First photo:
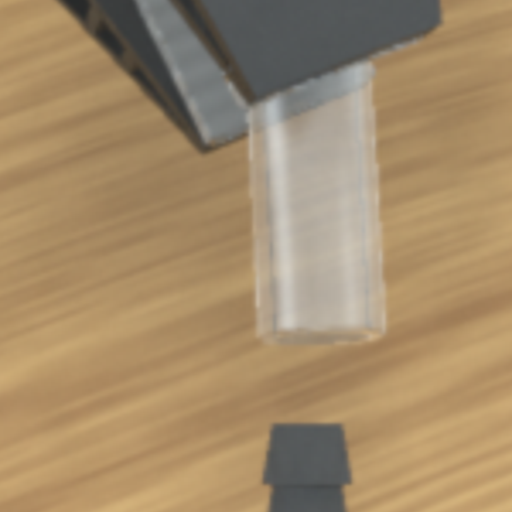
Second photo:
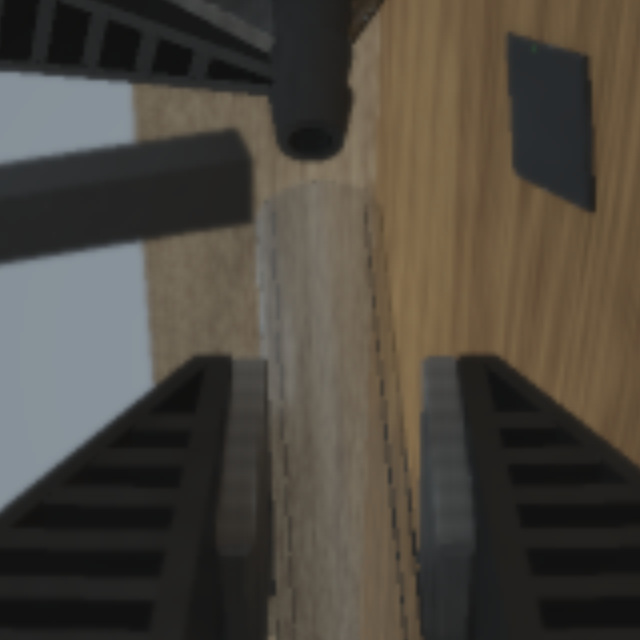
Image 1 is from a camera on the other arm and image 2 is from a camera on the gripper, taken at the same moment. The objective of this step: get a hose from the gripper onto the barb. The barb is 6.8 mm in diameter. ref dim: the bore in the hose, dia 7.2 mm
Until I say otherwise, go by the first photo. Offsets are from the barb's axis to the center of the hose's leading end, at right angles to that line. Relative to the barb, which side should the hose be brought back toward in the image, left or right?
Left

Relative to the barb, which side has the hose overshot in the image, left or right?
Right

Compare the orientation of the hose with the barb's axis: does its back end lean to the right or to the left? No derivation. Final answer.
Left

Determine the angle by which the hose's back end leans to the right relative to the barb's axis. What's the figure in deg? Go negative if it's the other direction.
-3

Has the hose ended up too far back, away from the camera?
Yes

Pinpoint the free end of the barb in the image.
(307, 423)

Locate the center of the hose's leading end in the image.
(322, 338)

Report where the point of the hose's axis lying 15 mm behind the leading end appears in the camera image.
(312, 146)

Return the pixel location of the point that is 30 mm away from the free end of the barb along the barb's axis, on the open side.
(307, 31)

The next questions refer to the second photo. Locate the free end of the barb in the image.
(310, 141)

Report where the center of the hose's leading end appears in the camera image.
(319, 218)

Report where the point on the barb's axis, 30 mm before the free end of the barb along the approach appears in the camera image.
(306, 494)

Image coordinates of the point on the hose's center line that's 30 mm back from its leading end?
(346, 584)

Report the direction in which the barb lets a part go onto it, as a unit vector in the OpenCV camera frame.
[-0.01, -0.86, 0.52]

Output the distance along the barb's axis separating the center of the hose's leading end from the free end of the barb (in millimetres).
6.4 mm

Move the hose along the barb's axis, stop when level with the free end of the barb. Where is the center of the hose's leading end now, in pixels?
(320, 152)

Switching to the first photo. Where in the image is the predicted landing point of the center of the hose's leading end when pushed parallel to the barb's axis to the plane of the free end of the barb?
(322, 423)
